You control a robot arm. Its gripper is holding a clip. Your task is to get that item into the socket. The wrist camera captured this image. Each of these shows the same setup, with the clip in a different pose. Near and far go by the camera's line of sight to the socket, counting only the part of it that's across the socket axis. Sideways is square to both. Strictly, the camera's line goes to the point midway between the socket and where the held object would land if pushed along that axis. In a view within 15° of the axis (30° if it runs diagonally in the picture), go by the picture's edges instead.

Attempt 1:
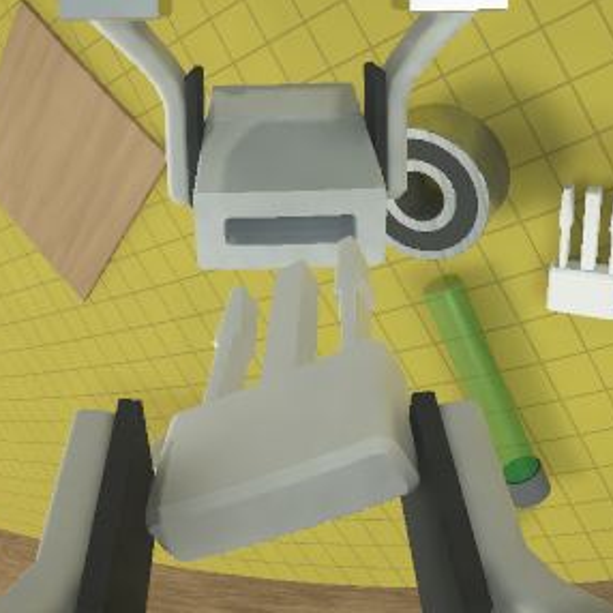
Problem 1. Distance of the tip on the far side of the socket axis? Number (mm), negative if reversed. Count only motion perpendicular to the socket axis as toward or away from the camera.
-5.6

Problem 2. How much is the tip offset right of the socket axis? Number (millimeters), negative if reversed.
0.5

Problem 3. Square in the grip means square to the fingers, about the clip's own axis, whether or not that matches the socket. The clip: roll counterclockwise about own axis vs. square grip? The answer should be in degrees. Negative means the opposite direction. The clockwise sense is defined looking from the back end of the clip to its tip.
28

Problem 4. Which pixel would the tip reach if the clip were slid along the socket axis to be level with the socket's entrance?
(292, 200)

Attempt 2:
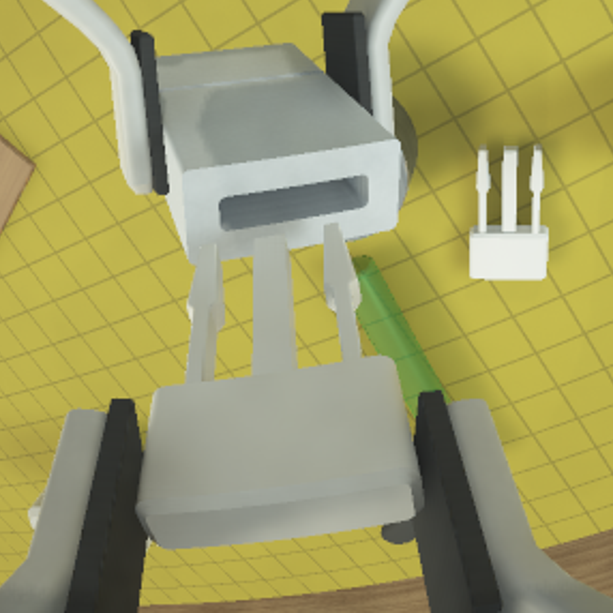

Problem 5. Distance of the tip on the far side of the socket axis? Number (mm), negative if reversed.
1.2

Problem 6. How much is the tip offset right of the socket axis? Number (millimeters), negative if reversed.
-5.7

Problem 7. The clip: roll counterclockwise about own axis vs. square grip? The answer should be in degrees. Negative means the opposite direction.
10

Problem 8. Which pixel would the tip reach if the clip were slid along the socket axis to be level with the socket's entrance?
(263, 231)

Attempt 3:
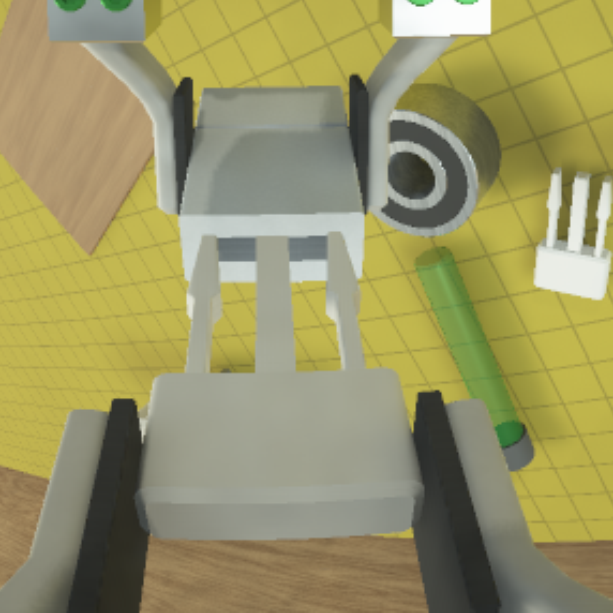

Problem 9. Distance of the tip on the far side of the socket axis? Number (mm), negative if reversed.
-18.1

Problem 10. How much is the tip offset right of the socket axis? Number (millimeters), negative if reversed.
0.0

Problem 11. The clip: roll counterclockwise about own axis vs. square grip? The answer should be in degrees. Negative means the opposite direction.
0

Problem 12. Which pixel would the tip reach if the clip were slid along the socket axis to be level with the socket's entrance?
(272, 156)

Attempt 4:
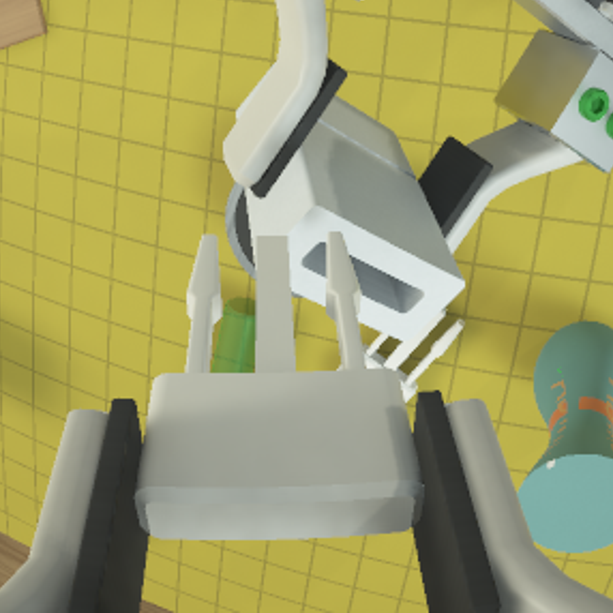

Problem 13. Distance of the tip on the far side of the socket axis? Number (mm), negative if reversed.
-15.0

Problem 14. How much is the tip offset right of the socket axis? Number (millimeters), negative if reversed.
-11.2

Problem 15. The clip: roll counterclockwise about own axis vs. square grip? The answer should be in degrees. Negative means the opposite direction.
0

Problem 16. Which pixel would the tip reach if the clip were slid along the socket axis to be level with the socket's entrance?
(267, 220)

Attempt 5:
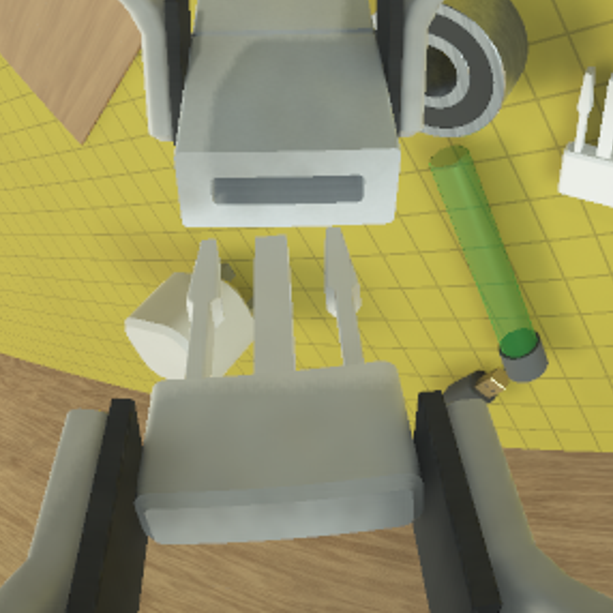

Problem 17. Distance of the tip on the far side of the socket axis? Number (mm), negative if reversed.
1.6

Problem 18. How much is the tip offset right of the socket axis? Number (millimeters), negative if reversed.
-2.2

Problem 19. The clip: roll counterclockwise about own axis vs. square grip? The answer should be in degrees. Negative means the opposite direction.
5

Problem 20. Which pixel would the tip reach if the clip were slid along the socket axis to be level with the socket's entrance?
(271, 199)

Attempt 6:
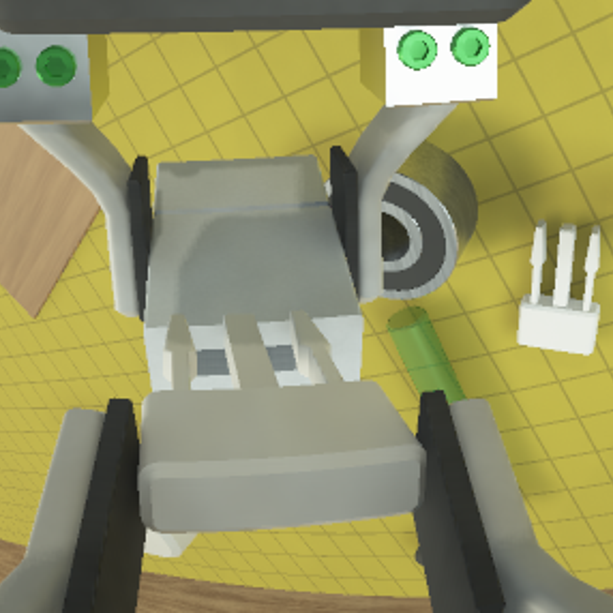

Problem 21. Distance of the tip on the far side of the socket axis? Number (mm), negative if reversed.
-7.6

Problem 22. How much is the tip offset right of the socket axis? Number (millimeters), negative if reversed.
-1.9

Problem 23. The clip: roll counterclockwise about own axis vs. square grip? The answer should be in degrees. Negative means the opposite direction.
-1

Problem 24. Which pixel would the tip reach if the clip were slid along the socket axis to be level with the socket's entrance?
(237, 321)

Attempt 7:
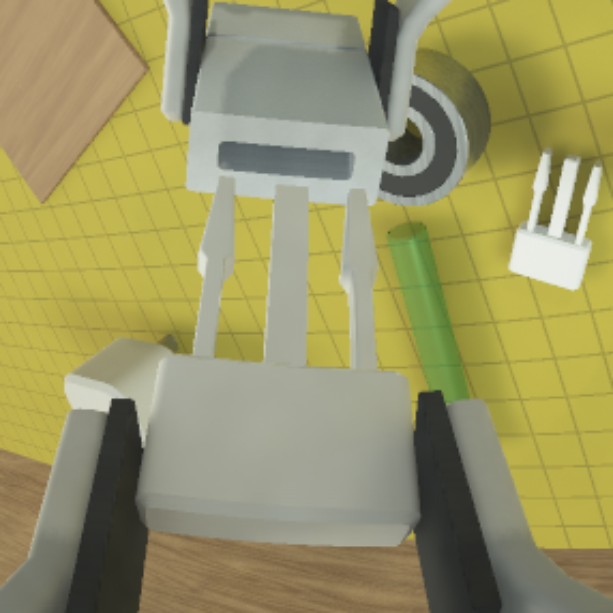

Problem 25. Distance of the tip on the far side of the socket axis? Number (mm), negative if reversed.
-8.6

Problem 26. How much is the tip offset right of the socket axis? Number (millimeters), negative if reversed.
0.4

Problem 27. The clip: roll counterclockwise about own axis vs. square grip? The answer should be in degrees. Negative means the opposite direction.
-6

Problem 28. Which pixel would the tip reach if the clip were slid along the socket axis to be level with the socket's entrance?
(287, 112)

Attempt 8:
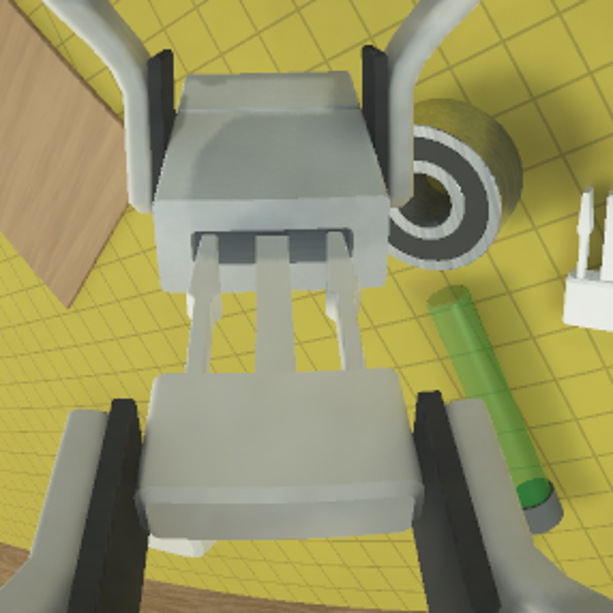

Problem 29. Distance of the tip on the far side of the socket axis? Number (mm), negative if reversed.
0.0

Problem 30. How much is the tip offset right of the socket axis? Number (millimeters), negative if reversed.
0.0

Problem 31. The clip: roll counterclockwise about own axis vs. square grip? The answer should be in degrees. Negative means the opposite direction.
0

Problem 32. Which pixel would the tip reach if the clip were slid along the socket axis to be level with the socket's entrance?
(272, 247)
